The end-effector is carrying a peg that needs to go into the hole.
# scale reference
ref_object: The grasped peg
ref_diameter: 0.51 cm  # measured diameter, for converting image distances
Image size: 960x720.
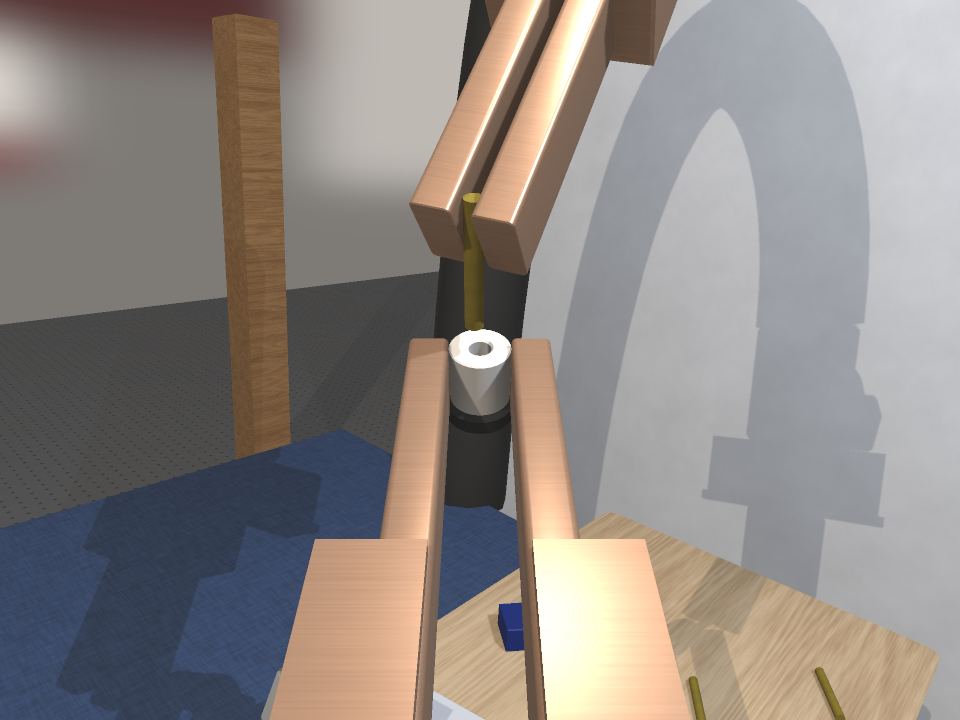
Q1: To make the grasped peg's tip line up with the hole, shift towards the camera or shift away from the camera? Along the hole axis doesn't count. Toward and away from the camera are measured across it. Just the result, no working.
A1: Away

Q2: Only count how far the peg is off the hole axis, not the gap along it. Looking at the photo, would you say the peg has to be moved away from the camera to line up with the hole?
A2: Yes

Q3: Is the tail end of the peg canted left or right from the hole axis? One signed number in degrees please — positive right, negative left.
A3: 0.0

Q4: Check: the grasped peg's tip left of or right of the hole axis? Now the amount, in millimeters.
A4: Left, 1.5 mm

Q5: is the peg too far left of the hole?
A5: yes

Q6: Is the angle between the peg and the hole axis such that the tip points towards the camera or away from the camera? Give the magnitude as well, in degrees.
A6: 0.0°
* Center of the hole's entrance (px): (480, 347)
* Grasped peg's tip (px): (474, 325)
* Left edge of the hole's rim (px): (468, 347)
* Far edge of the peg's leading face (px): (474, 319)
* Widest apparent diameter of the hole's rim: 23 px
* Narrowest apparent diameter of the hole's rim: 14 px
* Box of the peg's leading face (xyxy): [464, 319, 483, 331]
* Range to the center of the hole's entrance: 19.7 cm
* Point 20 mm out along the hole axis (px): (480, 286)
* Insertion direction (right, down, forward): [0.00, 0.78, 0.63]
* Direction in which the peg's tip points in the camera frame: [0.00, 0.78, 0.63]

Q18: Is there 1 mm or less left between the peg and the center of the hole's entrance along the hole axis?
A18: No
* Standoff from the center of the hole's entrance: 9.9 mm
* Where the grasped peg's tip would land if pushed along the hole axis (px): (474, 354)
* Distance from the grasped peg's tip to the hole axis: 3.5 mm
